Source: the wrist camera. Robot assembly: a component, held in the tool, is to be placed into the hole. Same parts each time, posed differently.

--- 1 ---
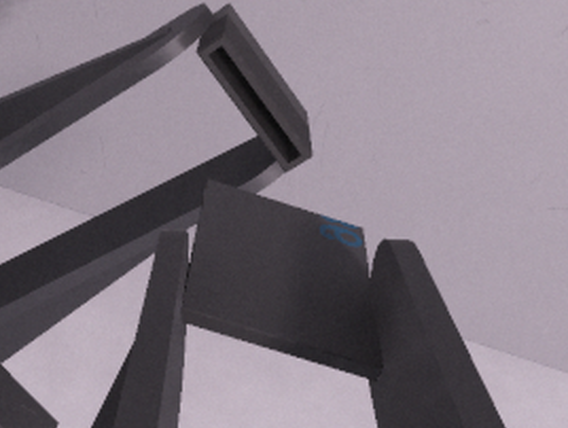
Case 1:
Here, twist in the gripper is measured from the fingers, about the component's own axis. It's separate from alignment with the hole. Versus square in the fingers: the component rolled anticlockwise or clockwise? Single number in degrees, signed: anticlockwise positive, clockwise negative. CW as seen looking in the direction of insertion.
-15
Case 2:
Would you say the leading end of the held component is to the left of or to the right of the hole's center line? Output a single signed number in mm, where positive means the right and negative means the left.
+4.4
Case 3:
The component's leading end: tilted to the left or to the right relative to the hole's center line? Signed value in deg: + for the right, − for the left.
+2
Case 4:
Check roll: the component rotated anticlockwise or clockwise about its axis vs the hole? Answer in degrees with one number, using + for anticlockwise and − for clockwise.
+37

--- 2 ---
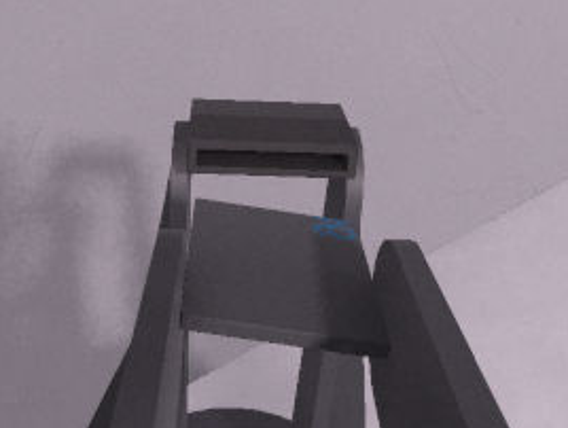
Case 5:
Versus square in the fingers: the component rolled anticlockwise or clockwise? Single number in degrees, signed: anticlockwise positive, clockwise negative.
-7
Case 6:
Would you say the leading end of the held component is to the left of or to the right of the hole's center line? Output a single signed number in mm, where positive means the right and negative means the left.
-0.9
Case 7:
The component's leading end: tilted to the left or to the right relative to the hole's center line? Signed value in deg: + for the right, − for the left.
+1
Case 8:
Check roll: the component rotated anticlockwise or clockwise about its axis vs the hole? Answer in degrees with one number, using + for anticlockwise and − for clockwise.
-7

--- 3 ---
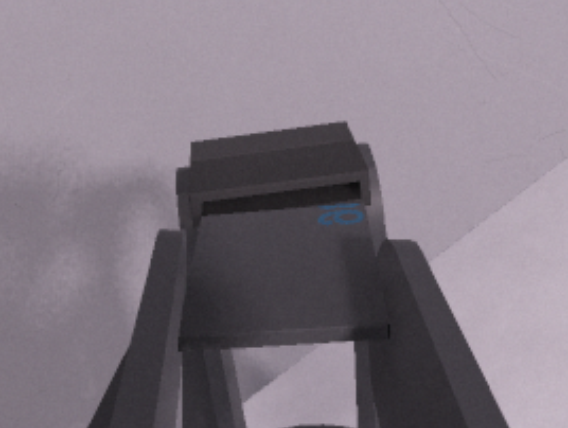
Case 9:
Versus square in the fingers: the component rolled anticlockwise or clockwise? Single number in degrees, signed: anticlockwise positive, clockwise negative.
+9
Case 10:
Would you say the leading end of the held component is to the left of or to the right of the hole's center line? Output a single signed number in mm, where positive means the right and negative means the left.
0.0
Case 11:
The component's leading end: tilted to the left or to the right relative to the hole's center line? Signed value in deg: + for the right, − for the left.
+5
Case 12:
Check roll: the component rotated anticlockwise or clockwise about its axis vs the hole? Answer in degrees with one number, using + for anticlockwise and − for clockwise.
-1

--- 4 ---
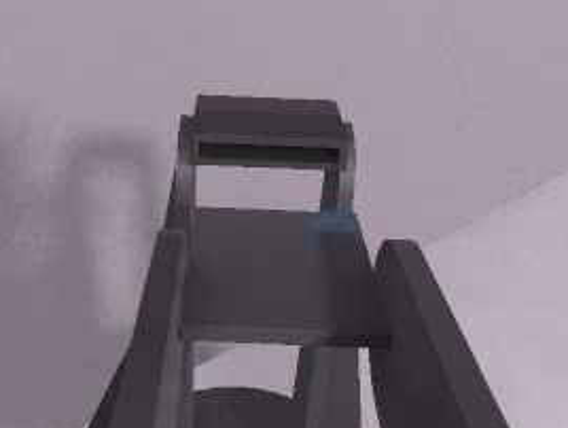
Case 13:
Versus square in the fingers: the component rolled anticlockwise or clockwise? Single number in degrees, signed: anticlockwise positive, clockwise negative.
0
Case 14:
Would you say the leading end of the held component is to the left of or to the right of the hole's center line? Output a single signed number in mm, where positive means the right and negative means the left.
0.0
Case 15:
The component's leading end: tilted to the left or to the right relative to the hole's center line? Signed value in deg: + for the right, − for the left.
0
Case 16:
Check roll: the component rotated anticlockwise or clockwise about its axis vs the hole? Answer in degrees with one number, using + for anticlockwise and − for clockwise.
0

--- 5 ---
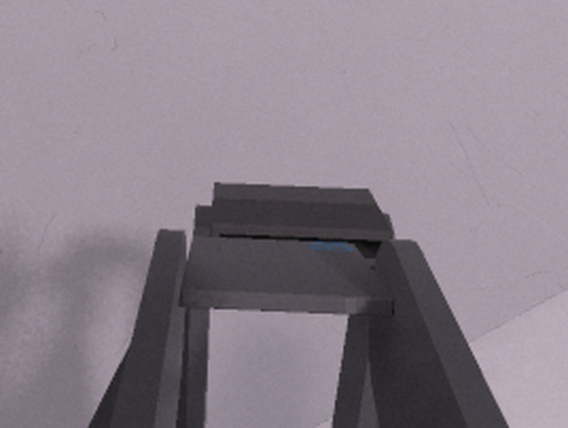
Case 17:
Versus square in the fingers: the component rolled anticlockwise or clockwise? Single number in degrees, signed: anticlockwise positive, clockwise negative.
0
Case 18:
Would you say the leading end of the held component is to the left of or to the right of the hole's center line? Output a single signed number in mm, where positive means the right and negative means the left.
-4.1
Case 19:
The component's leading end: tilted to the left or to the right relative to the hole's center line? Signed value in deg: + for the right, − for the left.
-2
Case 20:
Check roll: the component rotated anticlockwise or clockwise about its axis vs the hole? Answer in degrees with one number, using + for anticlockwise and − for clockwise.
0

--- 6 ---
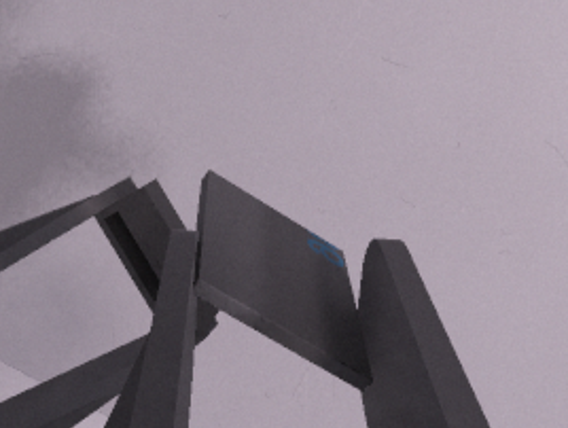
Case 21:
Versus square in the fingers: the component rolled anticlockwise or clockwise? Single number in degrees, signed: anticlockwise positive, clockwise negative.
-31
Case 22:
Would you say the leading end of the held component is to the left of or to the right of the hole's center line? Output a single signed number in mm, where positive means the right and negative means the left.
+23.7
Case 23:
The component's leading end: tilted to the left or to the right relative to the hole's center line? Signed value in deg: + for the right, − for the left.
-9
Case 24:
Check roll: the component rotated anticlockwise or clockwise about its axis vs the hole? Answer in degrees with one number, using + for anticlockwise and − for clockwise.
+24

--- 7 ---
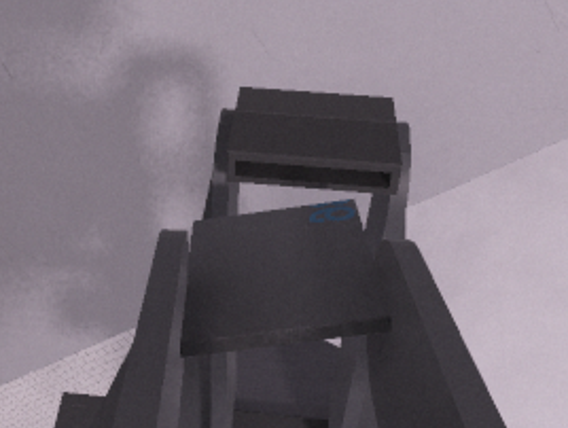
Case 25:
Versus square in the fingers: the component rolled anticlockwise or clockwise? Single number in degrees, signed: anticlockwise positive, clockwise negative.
+12
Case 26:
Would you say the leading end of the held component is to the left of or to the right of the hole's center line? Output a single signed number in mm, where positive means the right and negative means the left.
-5.4
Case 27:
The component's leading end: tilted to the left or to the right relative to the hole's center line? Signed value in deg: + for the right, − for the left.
-5
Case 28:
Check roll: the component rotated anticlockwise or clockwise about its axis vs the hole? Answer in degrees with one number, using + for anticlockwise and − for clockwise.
+12

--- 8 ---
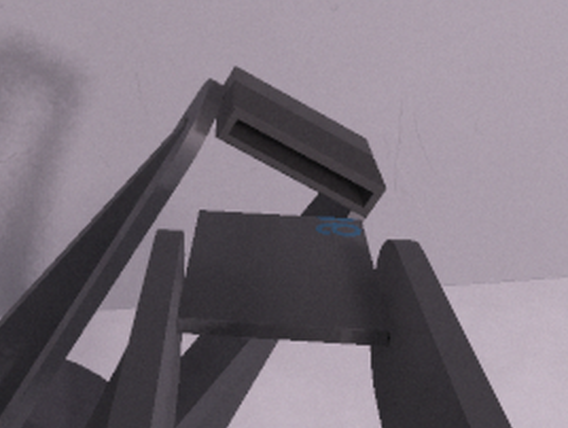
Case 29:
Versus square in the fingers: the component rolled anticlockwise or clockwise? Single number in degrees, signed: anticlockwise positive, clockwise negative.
0
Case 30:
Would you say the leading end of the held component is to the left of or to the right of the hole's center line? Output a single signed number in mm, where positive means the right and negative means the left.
-4.5
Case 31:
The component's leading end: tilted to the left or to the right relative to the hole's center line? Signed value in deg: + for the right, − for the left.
+2
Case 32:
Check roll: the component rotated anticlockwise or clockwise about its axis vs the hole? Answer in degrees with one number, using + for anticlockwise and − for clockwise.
+27
